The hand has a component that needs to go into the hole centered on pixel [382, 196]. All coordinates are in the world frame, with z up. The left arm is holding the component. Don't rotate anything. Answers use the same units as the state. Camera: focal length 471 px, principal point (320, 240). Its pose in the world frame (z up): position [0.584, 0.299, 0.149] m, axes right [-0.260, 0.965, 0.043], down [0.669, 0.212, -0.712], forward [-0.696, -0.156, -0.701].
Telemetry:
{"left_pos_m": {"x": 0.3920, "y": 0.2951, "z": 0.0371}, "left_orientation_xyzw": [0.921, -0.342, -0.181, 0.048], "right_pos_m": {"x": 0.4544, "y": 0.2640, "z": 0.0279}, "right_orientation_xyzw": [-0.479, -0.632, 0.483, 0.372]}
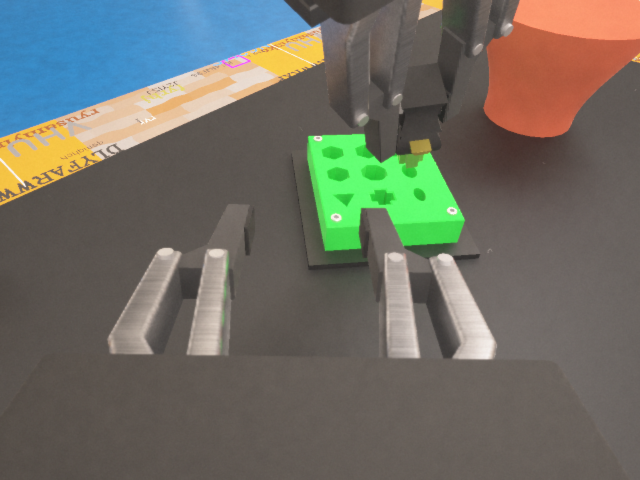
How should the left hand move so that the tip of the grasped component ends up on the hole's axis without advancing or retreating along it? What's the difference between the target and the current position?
{"x": -0.0008, "y": -0.0099, "z": 0.0000}
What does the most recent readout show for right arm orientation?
[-0.479, -0.632, 0.483, 0.372]
